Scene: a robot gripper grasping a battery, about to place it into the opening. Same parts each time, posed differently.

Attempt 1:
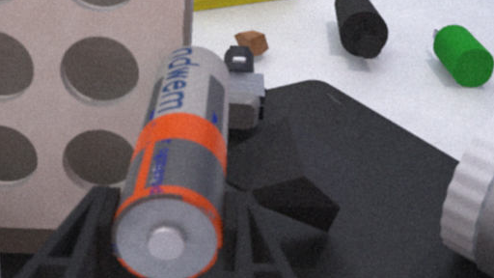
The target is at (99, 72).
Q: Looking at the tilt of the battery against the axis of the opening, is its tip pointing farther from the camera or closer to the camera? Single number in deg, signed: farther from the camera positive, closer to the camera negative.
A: -1
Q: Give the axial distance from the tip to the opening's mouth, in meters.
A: 0.0005 m

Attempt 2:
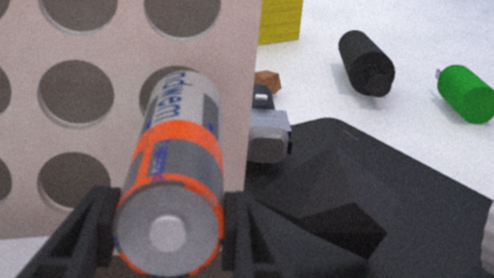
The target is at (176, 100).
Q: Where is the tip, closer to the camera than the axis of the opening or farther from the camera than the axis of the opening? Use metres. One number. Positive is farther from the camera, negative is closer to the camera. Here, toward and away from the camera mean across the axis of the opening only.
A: -0.0013
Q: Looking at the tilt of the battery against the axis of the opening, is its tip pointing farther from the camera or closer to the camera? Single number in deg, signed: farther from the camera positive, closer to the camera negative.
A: 3
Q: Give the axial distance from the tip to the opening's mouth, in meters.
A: 0.0064 m

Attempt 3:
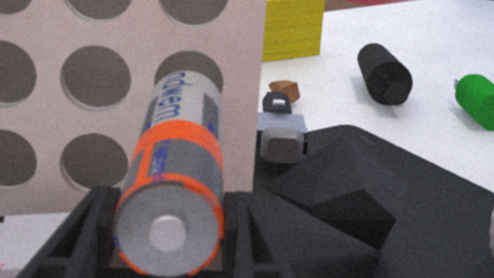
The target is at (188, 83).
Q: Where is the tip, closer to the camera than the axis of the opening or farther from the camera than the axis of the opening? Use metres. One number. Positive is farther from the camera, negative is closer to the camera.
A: 0.0000
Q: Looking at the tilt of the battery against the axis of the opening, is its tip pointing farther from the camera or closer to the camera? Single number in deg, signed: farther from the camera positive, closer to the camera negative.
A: 0
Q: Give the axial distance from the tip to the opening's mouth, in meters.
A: 0.0197 m

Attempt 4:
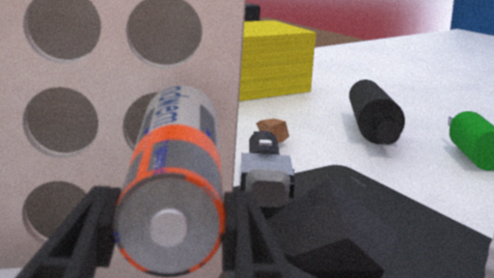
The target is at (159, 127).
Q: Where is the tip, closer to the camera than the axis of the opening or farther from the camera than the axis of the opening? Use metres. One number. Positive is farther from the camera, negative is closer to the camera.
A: -0.0055
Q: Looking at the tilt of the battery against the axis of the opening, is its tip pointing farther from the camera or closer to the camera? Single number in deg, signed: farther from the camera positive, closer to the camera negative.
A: 2
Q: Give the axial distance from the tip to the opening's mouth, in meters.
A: 0.0058 m

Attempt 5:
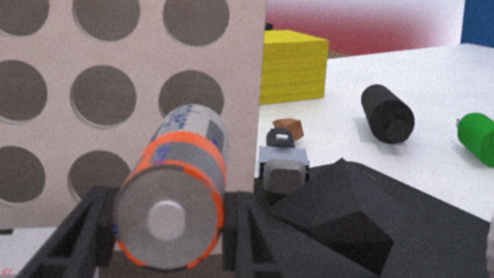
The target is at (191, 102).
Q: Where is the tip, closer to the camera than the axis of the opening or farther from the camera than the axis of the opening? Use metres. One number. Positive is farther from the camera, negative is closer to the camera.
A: 0.0032
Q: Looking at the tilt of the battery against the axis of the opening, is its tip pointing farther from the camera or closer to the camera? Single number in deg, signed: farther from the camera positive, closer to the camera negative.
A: 5
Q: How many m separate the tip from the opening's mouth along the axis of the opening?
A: Can't tell exactly when looking along the axis: about 0.0250 to 0.0480 m. A look from the side would help.

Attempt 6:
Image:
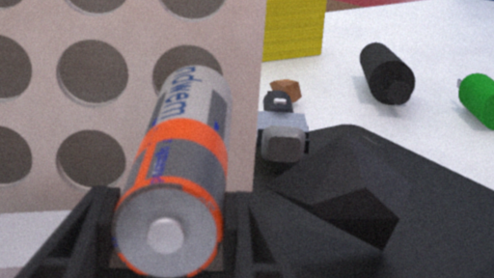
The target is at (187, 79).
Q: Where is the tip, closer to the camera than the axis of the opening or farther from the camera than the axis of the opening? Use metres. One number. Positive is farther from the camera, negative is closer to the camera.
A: 0.0007
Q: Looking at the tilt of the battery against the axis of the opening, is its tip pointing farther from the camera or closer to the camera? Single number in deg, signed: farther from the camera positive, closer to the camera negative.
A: -2
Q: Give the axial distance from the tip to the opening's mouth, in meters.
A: 0.0159 m

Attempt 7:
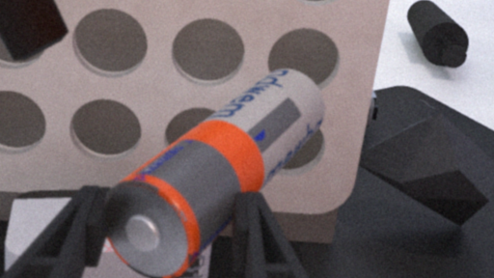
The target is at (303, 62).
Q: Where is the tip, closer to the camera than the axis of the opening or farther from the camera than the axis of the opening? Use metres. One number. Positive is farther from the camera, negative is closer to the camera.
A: 0.0033
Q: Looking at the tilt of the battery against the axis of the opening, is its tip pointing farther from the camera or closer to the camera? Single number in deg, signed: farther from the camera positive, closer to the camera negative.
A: 11
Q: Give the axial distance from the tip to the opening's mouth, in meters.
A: 0.0187 m

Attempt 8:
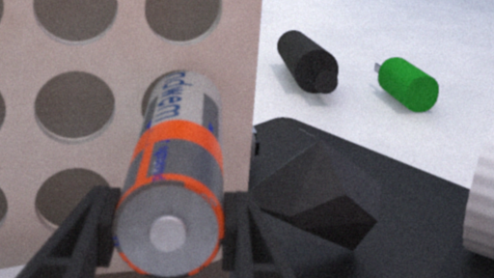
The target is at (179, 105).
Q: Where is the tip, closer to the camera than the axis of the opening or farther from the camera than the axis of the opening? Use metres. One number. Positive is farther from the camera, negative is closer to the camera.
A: -0.0004
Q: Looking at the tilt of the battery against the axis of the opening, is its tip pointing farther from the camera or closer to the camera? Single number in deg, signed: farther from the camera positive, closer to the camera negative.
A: 6
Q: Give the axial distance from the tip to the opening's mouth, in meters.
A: 0.0021 m
